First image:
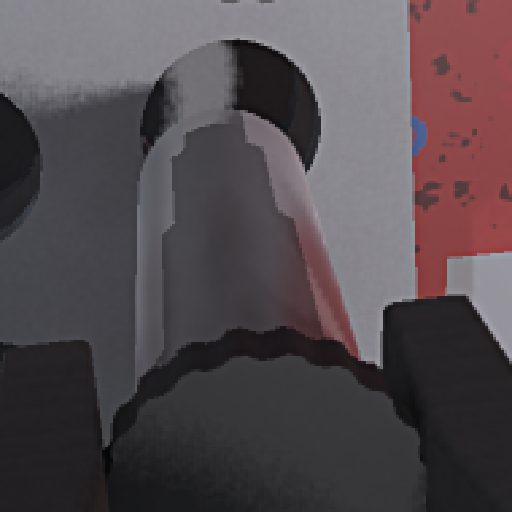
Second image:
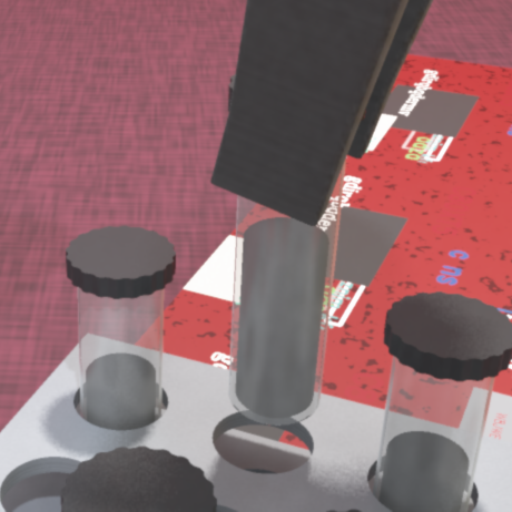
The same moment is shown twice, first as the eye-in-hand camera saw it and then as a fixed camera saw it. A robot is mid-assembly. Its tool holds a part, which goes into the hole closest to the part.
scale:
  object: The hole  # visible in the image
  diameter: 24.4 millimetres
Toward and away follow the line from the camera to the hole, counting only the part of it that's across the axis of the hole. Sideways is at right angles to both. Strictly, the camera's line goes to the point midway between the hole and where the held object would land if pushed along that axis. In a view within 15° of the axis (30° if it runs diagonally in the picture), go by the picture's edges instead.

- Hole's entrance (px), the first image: (230, 131)
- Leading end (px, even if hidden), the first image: (221, 189)
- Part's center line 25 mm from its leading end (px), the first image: (231, 260)
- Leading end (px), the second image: (273, 397)
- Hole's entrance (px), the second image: (262, 440)
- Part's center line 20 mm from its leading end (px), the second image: (278, 329)
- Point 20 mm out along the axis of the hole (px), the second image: (268, 373)
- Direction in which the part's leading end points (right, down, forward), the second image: [0.04, 0.84, 0.55]
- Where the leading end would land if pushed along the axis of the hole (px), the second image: (269, 451)
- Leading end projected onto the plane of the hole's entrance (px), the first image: (208, 154)
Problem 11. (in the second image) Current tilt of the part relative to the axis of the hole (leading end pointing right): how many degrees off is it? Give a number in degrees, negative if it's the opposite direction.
0
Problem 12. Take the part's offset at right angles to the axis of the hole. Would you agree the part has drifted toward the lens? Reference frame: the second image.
Yes
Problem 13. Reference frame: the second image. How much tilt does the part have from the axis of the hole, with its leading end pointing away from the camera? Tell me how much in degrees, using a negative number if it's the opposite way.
4
